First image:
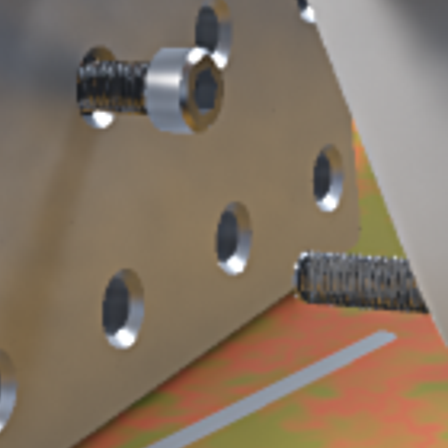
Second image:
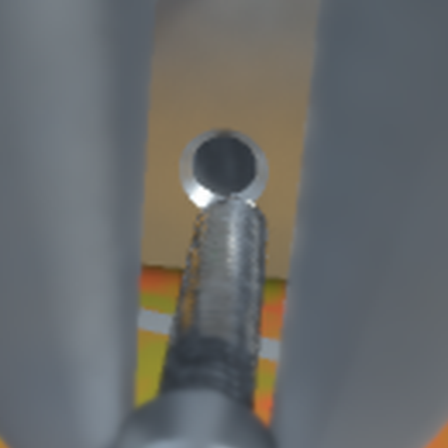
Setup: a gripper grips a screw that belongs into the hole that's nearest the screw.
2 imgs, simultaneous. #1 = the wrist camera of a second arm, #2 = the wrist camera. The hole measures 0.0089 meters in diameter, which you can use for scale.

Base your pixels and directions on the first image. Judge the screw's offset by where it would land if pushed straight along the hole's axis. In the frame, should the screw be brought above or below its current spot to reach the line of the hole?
Below
